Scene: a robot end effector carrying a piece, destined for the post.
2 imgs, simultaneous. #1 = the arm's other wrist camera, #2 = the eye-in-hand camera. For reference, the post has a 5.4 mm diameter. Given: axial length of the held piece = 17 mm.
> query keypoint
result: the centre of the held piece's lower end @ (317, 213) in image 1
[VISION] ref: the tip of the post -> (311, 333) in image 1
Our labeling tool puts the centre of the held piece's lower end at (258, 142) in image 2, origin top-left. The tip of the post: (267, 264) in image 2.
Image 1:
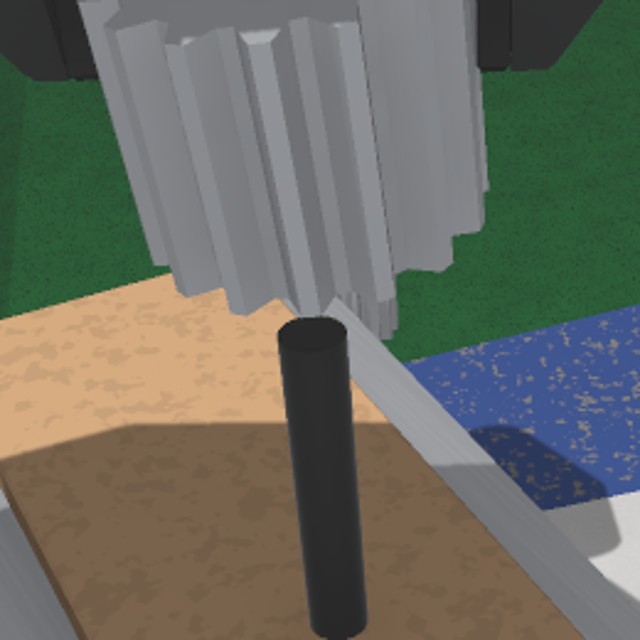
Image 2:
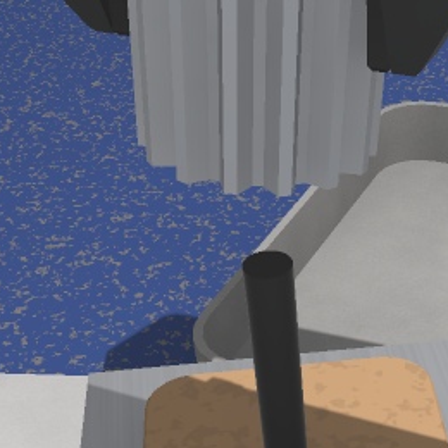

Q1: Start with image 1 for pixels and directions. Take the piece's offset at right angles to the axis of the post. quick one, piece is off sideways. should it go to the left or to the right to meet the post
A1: to the left
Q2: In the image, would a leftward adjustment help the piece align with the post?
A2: Yes
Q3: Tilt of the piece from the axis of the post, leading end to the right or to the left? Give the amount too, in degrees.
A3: right, 5°
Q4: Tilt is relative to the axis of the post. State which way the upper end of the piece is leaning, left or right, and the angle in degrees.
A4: Left, 5 degrees
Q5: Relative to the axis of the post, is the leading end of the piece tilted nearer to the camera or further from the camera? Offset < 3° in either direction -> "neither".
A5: further
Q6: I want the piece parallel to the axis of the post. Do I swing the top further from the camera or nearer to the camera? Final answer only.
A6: further
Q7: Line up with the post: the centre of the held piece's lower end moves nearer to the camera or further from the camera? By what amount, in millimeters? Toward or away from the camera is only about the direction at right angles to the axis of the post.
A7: further, 4 mm
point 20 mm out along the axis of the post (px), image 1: (286, 60)
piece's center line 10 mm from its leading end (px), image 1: (292, 68)
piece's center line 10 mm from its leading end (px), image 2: (259, 34)
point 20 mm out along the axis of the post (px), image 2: (248, 69)
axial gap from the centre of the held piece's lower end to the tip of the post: 11 mm
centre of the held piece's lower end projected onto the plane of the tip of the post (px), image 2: (268, 243)
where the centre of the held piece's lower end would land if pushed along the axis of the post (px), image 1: (330, 359)
